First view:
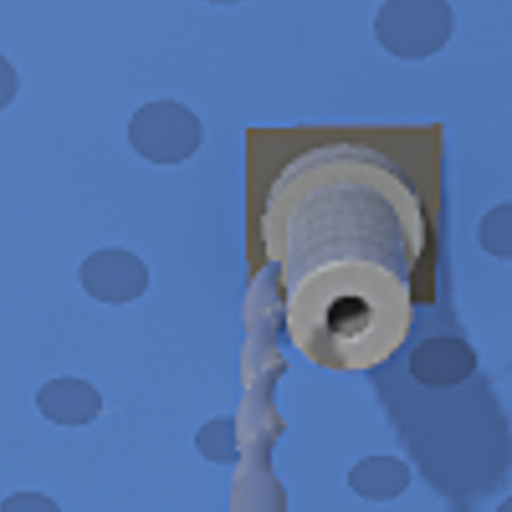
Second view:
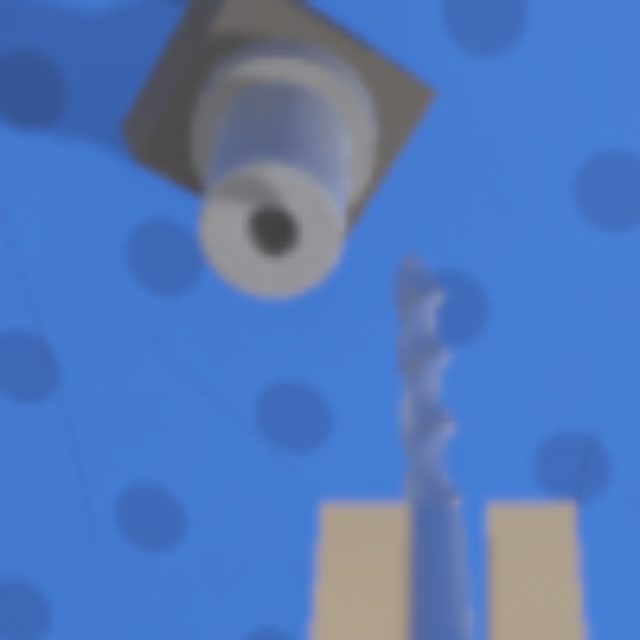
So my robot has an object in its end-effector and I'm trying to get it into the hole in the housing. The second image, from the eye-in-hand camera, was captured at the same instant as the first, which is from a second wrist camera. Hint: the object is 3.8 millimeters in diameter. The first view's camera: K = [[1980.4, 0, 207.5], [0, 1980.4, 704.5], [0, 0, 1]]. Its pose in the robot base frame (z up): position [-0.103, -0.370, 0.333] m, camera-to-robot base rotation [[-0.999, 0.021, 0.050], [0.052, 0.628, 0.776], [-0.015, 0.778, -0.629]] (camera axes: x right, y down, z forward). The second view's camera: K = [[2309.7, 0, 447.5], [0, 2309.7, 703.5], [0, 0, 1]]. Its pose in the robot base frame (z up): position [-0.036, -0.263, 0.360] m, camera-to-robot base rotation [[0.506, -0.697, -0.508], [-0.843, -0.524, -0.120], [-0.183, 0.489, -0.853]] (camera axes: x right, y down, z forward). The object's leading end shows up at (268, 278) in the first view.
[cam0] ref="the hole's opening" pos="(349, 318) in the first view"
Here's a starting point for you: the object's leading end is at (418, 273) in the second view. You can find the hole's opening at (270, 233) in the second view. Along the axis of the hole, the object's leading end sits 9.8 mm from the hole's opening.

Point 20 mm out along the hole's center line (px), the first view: (357, 434)
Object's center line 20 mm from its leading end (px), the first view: (263, 392)
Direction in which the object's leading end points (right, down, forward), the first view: [0.04, -0.60, 0.80]
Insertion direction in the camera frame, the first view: [0.02, -0.62, 0.78]
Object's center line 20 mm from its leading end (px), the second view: (426, 407)
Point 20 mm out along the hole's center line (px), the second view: (252, 357)
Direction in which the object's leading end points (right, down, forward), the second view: [-0.04, -0.59, 0.81]
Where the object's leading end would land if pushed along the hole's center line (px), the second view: (419, 215)
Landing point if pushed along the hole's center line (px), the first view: (267, 226)
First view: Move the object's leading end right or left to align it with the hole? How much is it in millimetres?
6.9 mm right
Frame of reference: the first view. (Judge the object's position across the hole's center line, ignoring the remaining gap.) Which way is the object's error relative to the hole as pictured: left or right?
Left
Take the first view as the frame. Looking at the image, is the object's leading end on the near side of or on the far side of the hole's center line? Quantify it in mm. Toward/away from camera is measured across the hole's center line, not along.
9.3 mm to the near side
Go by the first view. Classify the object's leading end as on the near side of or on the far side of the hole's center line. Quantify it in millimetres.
9.3 mm to the near side
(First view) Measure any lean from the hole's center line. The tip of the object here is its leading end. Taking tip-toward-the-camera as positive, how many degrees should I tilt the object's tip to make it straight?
2 degrees
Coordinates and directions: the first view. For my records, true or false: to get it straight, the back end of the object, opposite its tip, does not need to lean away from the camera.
False
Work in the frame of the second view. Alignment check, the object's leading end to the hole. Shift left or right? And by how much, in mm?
11.2 mm left
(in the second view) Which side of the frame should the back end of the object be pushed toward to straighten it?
Left
